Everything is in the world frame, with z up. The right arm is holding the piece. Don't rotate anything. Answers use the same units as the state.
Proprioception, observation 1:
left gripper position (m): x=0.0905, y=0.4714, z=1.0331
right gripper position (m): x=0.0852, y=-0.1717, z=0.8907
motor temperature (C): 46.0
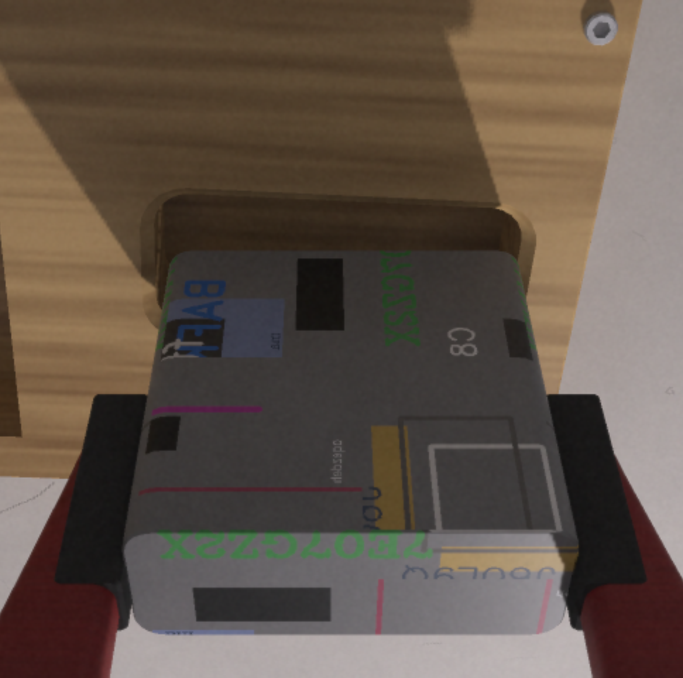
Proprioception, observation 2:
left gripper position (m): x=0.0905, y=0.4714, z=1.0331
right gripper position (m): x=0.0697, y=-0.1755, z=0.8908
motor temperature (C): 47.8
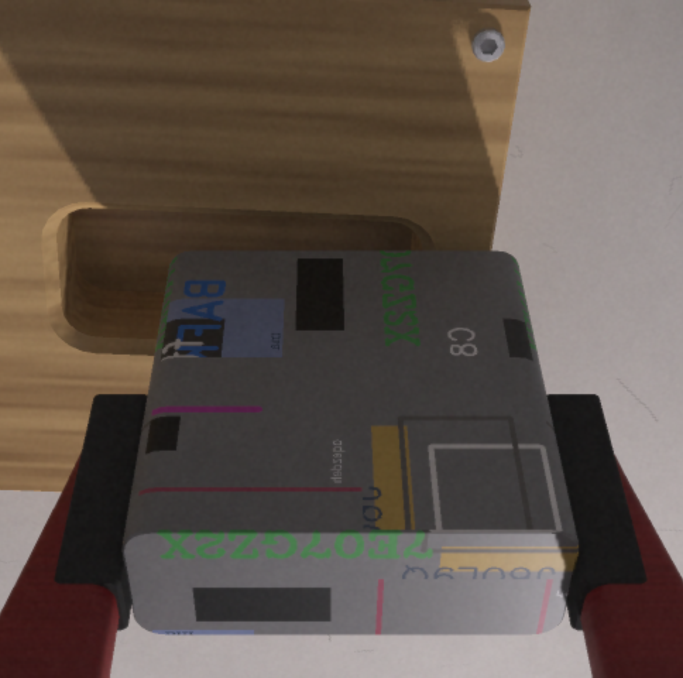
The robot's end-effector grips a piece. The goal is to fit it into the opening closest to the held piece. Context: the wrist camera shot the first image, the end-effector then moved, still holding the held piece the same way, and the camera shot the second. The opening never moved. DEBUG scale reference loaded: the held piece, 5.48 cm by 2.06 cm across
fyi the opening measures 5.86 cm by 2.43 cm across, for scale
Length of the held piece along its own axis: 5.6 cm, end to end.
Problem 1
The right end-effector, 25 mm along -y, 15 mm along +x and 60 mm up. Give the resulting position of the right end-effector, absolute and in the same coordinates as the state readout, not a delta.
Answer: x=0.0847, y=-0.2005, z=0.9508
